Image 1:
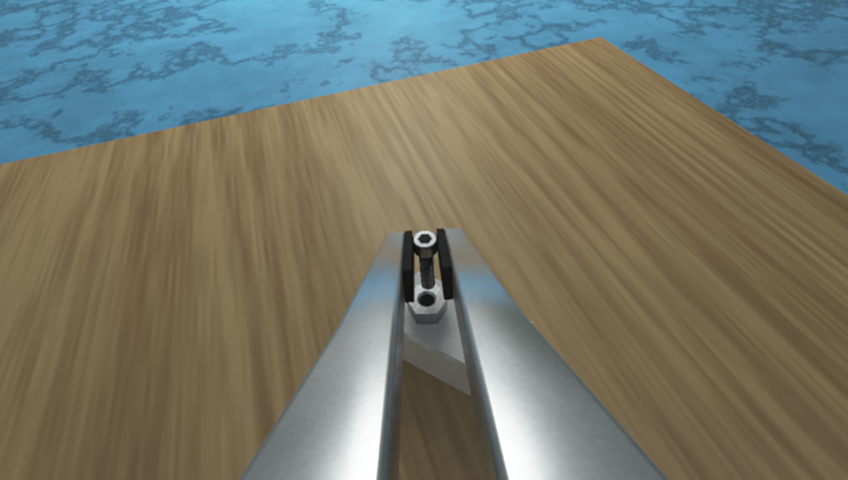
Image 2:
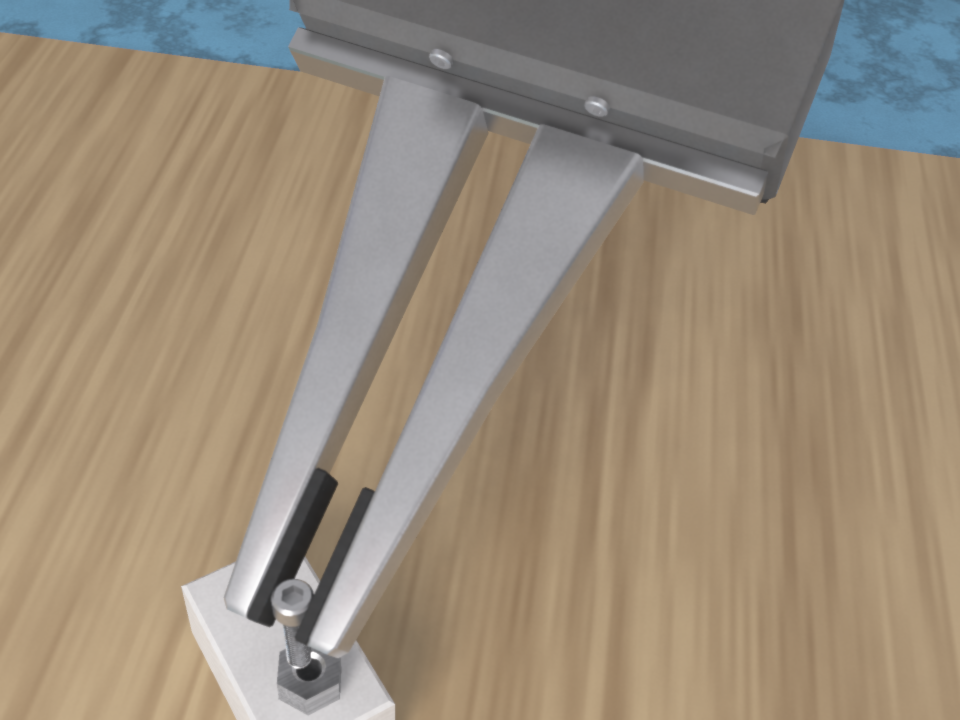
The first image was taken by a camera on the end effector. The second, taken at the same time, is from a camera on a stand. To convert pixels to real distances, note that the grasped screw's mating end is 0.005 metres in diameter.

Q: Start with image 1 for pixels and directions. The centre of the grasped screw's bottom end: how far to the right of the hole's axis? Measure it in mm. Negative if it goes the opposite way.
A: +0.8

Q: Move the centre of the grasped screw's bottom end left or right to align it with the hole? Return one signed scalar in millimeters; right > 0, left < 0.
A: -0.8

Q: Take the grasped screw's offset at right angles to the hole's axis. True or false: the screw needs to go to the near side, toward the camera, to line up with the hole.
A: True

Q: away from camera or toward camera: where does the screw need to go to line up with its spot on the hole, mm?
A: toward camera, 1.7 mm
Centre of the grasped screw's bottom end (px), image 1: (428, 284)
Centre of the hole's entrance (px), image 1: (426, 298)
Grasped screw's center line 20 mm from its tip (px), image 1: (425, 245)
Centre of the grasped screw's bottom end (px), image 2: (299, 657)
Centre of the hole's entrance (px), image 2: (308, 667)
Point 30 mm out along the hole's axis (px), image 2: (300, 586)
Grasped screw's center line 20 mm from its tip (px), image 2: (293, 603)
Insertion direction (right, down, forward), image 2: [-0.06, 0.68, 0.73]
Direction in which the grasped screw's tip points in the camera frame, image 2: [-0.06, 0.68, 0.73]
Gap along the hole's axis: 6.0 mm
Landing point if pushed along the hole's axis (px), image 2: (301, 672)
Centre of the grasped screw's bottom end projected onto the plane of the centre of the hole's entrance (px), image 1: (428, 294)
